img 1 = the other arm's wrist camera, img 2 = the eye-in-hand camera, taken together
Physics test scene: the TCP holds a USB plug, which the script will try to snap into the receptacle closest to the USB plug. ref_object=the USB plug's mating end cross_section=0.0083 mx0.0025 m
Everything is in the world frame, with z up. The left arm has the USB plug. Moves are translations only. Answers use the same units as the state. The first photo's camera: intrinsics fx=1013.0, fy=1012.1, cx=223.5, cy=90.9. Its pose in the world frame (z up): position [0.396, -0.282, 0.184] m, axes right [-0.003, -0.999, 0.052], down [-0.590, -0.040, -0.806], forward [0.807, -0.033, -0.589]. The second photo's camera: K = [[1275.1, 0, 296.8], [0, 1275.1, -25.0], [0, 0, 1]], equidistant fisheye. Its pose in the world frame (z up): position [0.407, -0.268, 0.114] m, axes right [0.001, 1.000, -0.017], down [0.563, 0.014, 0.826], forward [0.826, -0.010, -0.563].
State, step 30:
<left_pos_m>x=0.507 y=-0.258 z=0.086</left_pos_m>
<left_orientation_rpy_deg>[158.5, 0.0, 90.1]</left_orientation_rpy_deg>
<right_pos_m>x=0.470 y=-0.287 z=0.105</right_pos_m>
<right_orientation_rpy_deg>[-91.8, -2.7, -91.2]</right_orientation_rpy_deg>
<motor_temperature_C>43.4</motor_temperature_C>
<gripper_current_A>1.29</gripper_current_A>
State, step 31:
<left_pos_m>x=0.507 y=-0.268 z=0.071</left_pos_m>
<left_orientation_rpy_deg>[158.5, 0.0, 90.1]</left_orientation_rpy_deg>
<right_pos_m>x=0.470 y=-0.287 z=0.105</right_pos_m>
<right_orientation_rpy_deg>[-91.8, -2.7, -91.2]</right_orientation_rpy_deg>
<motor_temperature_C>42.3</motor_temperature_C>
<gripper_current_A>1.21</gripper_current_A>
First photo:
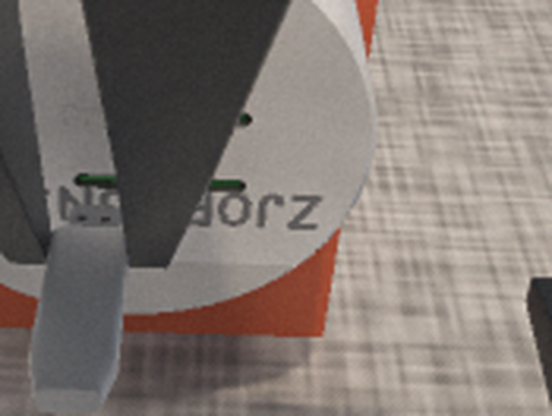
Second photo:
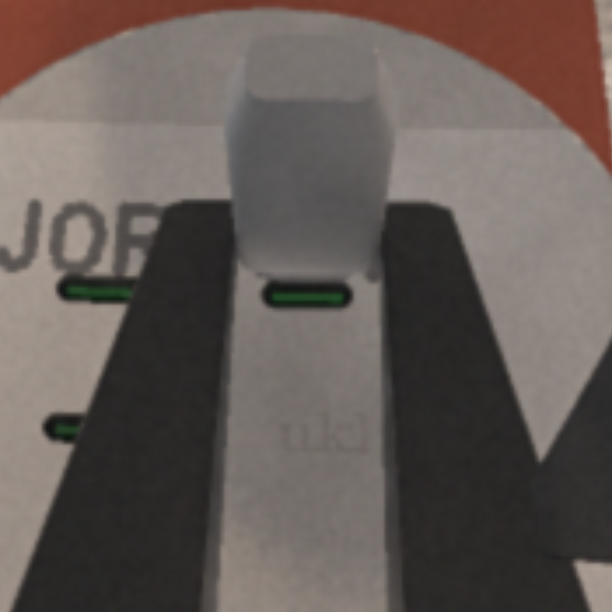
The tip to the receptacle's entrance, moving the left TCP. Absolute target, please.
x=0.514 y=-0.268 z=0.071
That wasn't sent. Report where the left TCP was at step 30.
x=0.507 y=-0.258 z=0.086
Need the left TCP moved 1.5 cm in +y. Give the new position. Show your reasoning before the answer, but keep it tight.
Now at x=0.507 y=-0.268 z=0.071
Move by x=0.000 y=0.015 z=0.000
x: 0.507 + 0.000 = 0.507
y: -0.268 + 0.015 = -0.253
z: 0.071 + 0.000 = 0.071
Answer: x=0.507 y=-0.253 z=0.071
